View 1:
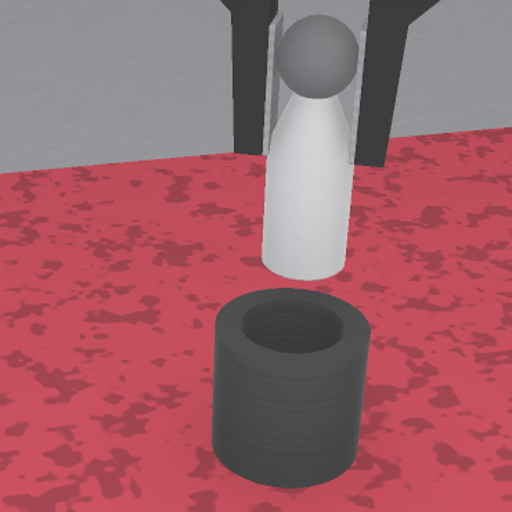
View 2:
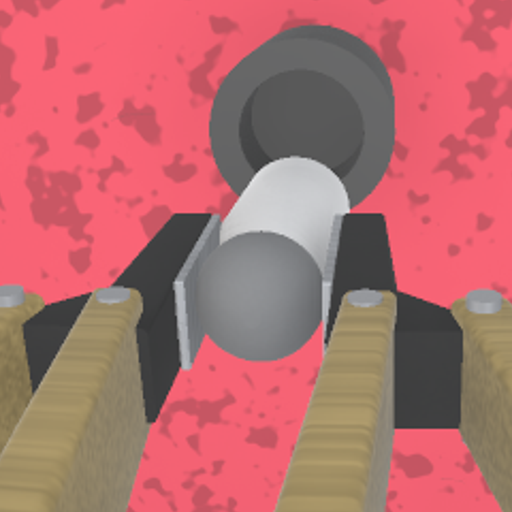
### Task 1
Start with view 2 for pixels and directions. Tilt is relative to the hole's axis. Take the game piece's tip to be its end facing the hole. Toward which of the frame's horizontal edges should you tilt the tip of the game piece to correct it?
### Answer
Toward the top edge

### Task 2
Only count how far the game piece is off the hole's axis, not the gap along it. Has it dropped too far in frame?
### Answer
Yes

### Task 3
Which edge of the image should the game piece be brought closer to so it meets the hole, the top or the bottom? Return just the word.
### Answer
top
